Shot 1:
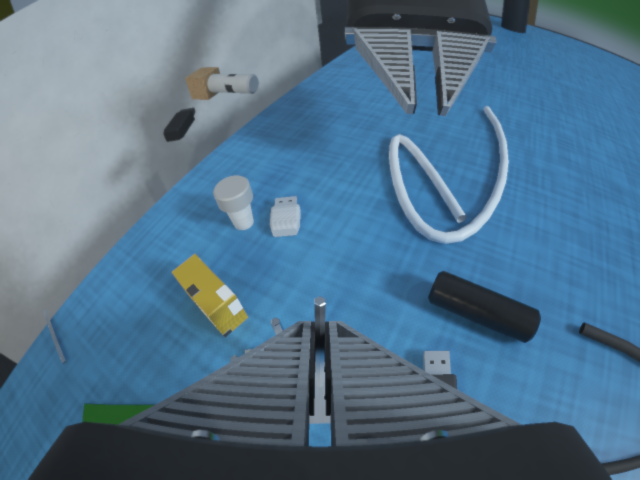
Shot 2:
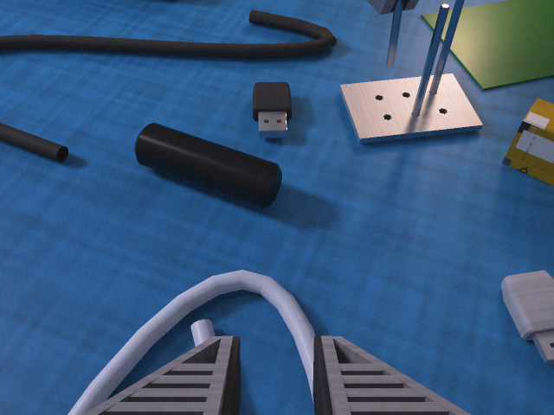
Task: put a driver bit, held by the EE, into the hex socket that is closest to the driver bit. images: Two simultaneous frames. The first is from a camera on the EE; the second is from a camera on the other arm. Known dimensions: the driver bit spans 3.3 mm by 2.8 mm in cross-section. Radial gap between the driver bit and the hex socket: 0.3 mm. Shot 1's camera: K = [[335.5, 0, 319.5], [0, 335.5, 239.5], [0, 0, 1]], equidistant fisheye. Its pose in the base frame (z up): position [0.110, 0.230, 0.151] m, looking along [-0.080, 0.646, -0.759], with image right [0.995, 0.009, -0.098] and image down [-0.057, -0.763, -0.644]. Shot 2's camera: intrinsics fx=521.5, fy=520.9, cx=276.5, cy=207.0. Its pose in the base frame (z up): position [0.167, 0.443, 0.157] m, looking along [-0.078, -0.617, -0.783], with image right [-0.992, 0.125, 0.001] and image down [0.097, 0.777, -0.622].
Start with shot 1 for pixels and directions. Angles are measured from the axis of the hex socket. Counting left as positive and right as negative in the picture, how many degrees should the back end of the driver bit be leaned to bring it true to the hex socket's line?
6°
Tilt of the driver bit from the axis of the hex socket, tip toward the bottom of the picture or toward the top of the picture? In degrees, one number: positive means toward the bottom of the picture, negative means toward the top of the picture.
7
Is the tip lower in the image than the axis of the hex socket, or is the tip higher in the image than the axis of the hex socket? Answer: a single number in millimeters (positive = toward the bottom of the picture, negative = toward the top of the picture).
-1.0
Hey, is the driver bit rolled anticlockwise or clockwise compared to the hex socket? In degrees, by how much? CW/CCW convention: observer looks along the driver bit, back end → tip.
Can't tell exactly from this view: somewhere between 26° clockwise and 7° anticlockwise. I'd look again from closer, or from another side.
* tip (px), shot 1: (320, 383)
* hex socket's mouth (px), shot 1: (327, 396)
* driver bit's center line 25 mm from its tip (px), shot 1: (320, 355)
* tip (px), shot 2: (390, 65)
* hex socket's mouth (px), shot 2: (379, 97)
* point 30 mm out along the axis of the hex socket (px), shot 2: (390, 39)
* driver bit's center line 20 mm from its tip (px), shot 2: (395, 27)
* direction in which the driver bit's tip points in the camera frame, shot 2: [0.08, 0.51, 0.86]
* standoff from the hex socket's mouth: 18.1 mm
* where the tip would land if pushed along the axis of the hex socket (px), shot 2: (383, 98)
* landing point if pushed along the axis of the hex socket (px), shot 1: (324, 394)
